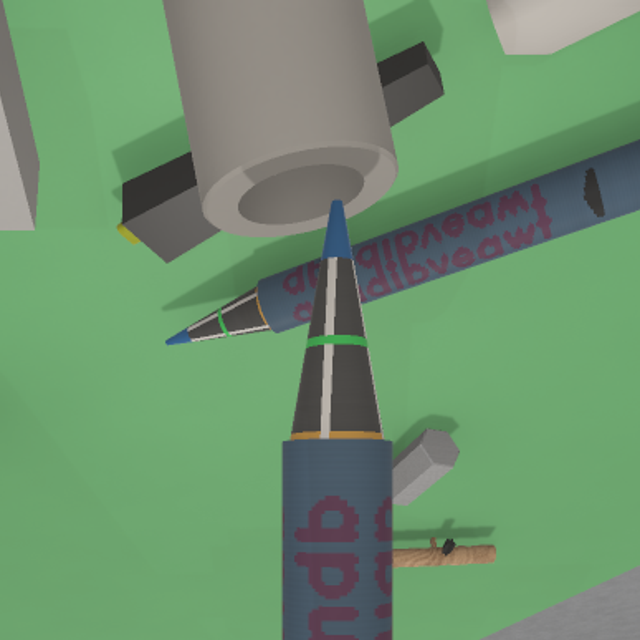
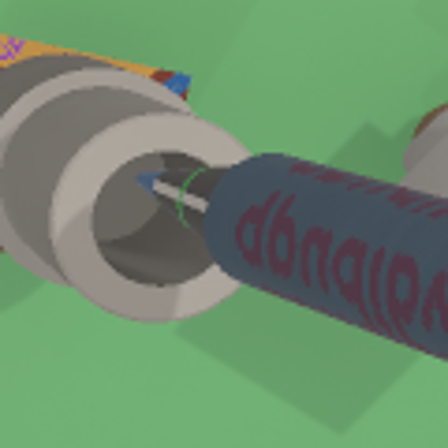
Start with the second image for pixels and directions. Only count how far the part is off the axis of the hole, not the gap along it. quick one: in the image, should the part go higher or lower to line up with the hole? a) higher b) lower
b
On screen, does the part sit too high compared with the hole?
Yes
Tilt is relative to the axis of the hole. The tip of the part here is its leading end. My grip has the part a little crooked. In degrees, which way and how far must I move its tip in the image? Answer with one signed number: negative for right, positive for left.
-11.7°
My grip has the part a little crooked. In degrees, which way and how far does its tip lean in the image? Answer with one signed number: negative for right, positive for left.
11.7°
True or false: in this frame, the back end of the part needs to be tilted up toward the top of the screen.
True
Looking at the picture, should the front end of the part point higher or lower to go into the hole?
lower
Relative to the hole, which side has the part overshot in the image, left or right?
Left
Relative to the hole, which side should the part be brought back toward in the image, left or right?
Right
